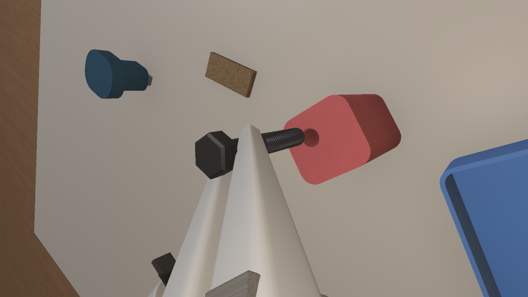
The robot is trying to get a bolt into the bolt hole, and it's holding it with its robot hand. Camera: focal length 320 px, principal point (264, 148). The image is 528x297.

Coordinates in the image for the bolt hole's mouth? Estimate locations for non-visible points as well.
(310, 138)
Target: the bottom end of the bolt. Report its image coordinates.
(297, 136)
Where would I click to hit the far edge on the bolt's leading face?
(289, 138)
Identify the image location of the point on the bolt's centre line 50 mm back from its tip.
(235, 150)
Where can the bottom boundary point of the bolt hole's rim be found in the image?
(312, 147)
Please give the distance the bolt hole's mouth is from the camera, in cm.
18.2 cm
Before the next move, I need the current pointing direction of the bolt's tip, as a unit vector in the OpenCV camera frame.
[0.59, -0.14, 0.80]
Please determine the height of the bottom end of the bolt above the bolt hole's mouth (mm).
11.5 mm
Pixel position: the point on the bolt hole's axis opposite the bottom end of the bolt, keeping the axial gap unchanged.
(300, 140)
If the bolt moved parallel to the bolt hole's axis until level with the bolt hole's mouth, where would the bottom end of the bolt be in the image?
(307, 134)
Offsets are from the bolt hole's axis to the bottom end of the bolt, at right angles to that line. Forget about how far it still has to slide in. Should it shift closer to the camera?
Yes
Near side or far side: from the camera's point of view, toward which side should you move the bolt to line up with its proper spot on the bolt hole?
Near side
